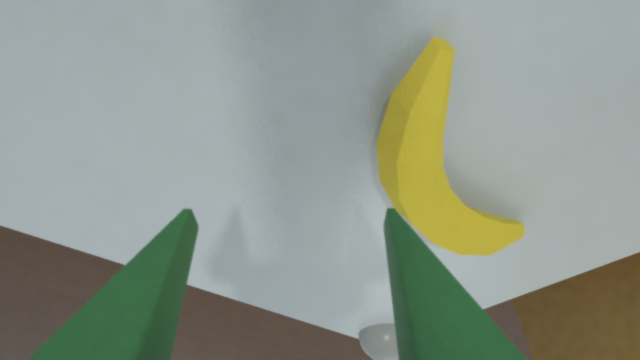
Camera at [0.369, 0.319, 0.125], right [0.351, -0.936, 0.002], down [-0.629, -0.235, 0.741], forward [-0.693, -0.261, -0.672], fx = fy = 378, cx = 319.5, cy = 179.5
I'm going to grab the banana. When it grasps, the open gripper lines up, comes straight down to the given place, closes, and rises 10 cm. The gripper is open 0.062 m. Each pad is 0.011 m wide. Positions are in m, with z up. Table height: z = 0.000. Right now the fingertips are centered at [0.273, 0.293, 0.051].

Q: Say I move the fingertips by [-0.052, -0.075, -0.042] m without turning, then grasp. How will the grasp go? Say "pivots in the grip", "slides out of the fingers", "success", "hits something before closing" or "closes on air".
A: hits something before closing
